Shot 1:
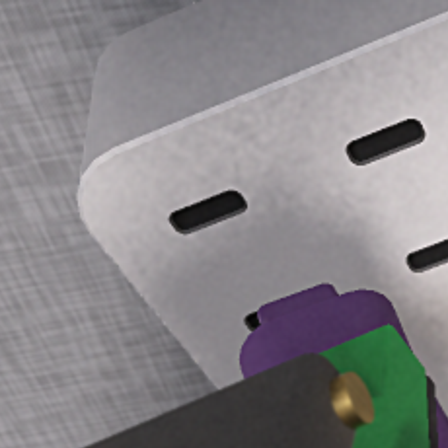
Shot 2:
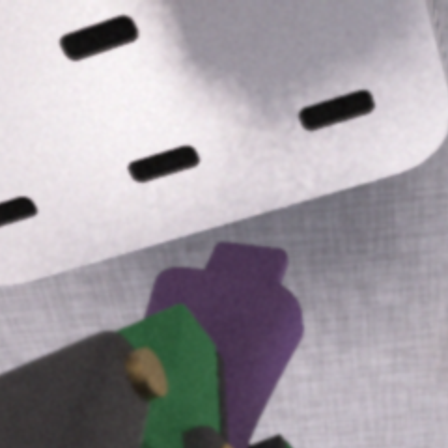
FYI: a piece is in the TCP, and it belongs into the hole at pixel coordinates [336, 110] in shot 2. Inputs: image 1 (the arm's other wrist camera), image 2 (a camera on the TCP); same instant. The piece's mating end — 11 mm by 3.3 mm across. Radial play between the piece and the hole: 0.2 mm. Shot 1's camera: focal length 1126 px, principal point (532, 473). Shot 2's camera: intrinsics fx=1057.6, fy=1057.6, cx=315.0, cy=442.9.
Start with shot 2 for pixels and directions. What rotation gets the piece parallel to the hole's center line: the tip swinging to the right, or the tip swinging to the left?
left
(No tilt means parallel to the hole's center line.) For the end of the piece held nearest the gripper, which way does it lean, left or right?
left
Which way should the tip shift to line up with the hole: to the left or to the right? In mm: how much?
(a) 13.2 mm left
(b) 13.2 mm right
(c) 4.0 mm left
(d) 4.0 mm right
b
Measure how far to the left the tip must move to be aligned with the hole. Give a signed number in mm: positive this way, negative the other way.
-13.2
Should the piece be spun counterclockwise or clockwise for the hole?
Counterclockwise
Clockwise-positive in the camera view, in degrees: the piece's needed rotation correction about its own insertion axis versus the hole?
-13.7°
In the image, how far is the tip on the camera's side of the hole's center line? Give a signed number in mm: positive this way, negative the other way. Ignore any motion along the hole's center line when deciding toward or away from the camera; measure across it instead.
-4.6
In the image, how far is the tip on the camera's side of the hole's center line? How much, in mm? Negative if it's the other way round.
-4.6
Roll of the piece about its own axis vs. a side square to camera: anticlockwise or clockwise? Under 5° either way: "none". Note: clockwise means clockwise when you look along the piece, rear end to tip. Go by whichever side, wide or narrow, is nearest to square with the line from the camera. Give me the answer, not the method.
anticlockwise
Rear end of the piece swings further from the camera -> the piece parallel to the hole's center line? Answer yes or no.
no
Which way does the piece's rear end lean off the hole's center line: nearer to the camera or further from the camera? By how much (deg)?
further, 5.1°
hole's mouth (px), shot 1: (208, 212)
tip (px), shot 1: (296, 303)
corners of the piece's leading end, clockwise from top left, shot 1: (256, 307), (329, 280), (335, 299), (262, 325)
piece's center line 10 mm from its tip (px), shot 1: (319, 344)
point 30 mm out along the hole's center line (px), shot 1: (204, 345)
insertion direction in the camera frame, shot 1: [-0.17, -0.75, 0.64]
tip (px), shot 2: (252, 253)
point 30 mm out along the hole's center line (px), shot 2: (345, 228)
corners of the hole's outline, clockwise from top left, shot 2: (298, 111), (367, 89), (374, 109), (306, 130)
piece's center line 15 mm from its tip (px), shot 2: (220, 329)
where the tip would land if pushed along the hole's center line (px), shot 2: (254, 138)
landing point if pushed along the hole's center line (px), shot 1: (289, 177)
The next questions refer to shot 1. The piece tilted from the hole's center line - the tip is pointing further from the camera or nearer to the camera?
further
